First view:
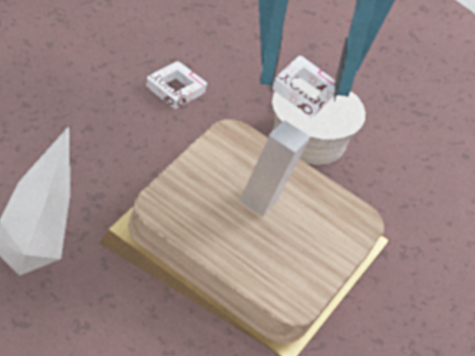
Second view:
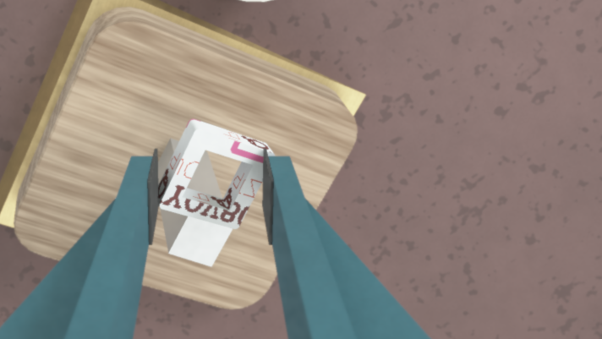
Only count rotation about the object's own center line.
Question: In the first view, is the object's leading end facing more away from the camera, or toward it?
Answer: Away
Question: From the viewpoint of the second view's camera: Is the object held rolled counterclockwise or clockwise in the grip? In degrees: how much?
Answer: Clockwise, 26°
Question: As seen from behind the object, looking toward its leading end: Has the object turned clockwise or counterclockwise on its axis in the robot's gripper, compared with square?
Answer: Clockwise
